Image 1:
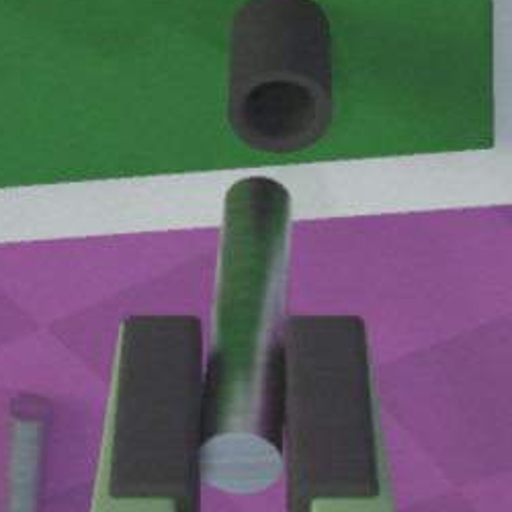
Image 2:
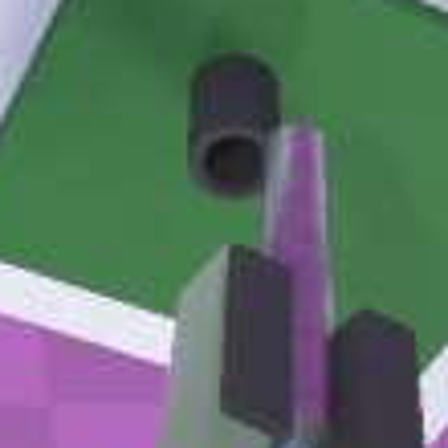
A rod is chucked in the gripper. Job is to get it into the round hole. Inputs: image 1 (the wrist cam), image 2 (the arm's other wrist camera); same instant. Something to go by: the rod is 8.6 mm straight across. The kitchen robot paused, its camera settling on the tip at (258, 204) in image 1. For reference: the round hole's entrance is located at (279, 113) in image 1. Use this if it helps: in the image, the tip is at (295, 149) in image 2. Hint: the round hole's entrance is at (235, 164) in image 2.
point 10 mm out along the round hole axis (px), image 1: (279, 167)
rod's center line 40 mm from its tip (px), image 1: (241, 436)
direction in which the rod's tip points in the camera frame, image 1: [0.05, -0.60, 0.80]
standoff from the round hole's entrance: 6 mm
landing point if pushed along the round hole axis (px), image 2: (293, 123)
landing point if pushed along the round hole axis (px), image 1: (258, 174)
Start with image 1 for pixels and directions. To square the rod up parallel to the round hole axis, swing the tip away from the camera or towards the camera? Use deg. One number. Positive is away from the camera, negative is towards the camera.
-6
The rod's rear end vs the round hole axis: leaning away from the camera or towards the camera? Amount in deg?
towards, 6 degrees
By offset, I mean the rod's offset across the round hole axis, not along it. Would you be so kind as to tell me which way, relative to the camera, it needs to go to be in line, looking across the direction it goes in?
Toward the camera
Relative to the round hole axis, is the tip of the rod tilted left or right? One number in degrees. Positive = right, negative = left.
+2
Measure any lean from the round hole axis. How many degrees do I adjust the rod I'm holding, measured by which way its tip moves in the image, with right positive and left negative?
-2°
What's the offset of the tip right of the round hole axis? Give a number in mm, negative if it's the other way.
-2
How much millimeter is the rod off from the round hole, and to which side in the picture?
2 mm to the left
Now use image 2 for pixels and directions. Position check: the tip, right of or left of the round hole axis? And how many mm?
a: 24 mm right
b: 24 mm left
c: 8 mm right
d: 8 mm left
c
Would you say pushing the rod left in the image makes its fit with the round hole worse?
No
